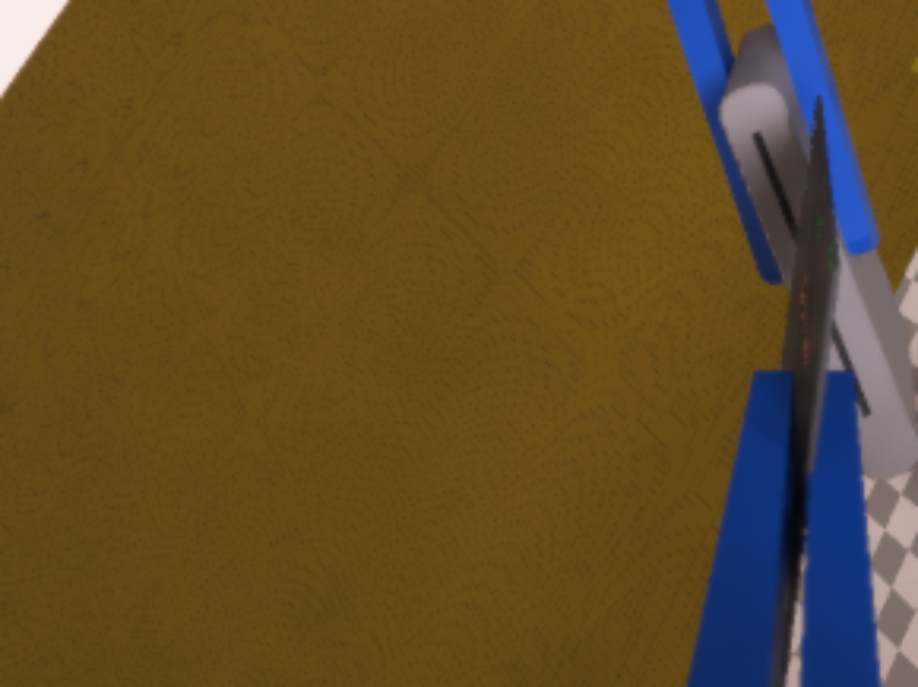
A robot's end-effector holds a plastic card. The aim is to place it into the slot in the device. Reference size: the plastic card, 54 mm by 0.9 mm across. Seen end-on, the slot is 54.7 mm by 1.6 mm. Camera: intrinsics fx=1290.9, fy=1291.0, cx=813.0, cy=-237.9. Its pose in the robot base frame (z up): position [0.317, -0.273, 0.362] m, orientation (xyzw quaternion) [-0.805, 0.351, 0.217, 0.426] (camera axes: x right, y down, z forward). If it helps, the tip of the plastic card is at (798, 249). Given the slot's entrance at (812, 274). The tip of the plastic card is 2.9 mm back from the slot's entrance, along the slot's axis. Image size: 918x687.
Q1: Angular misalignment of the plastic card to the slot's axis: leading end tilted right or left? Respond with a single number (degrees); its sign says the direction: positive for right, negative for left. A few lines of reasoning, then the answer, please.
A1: Leading end at (798, 249)
50 mm back along its center line: (800, 374)
If it were straight, that would be at (785, 405)
The difference has a component of 13.2 px right
At about 7.35 px/mm, that's 13.2 / 7.35 = 1.8 mm
Its tail end leans asin(1.8 / 50) = 2° that way, so its leading end points left
Final answer: -2
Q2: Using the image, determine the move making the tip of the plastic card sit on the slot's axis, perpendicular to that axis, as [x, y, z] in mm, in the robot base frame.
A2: [-2.8, -3.0, -4.7]
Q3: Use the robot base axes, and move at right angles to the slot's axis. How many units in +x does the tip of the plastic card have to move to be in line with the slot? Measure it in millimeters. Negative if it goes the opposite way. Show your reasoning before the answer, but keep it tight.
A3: Move right ≈ 2.7 mm, along [0.61, -0.42, -0.67]
Move away from the camera ≈ 5.6 mm, along [-0.79, -0.32, -0.51]
x: 2.7 × 0.61 + 5.6 × -0.79 = -2.8 mm
Final answer: -2.8
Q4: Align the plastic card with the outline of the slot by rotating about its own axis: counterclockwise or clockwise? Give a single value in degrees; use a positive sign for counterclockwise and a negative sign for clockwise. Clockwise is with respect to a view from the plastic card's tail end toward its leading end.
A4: 29
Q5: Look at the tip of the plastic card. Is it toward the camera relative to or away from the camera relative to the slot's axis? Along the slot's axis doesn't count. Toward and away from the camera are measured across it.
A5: toward
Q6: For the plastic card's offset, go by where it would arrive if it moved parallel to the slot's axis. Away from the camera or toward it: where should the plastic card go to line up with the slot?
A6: Away from it
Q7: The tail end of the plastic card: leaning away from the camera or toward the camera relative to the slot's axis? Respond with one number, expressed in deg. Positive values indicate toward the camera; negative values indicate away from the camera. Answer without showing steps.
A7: 5
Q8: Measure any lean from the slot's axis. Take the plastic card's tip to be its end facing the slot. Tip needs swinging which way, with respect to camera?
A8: Toward the camera.
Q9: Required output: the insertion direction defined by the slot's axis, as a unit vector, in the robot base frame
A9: [0.00, 0.85, -0.53]
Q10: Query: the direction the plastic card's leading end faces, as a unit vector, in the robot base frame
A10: [-0.09, 0.83, -0.55]
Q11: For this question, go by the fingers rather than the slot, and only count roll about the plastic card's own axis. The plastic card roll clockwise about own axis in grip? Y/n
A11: yes
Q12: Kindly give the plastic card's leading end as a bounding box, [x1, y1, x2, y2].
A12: [776, 102, 820, 398]
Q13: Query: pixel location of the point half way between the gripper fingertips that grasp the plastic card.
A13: (804, 410)
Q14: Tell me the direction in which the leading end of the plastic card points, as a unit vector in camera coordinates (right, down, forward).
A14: [-0.02, 0.04, 1.00]
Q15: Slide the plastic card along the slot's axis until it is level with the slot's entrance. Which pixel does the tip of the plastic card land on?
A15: (799, 242)
